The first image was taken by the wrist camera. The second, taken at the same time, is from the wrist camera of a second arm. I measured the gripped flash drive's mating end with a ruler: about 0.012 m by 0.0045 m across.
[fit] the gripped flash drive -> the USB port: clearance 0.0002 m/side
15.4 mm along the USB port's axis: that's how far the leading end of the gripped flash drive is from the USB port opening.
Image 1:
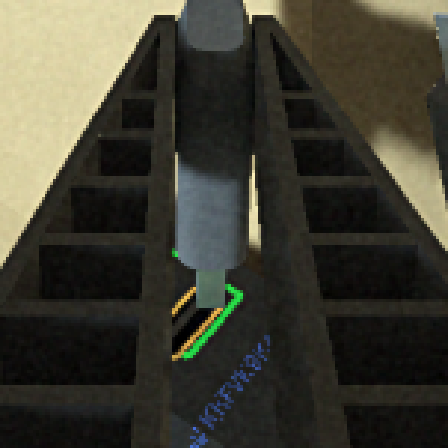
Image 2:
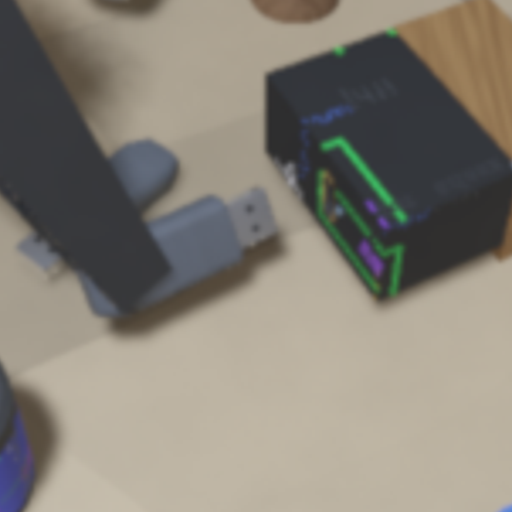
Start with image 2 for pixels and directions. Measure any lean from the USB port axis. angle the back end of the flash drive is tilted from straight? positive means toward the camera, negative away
+2°

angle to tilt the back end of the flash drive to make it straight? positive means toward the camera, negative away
-2°

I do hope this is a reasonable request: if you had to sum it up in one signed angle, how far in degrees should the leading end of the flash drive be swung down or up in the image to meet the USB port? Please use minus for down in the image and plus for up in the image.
-3°

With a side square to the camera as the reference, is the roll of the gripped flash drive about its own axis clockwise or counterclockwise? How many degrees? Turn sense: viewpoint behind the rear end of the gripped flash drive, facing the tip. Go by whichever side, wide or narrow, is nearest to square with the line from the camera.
Can't tell exactly from this view: somewhere between 45 degrees clockwise and 12 degrees clockwise. I'd look again from closer, or from another side.

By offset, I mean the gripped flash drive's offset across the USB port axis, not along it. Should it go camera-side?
Yes.

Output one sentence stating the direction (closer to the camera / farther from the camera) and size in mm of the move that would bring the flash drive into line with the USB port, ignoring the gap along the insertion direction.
Move it 2.3 mm closer to the camera.

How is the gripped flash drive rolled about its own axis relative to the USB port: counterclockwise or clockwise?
Counterclockwise
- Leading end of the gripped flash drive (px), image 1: (210, 275)
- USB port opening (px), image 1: (185, 322)
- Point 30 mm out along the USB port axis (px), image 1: (196, 201)
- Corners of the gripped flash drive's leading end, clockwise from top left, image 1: (196, 244), (224, 244), (226, 308), (196, 308)
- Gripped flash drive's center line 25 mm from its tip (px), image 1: (212, 160)
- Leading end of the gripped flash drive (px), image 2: (268, 208)
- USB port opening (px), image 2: (328, 196)
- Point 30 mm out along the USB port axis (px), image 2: (223, 239)
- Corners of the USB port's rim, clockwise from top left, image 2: (325, 173), (335, 186), (332, 219), (322, 206)
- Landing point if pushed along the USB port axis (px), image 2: (321, 186)
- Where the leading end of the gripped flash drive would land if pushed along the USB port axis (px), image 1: (204, 334)

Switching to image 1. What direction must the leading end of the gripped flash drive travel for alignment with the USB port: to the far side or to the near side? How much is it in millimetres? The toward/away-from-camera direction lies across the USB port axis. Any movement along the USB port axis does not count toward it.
Far side, 1.9 mm
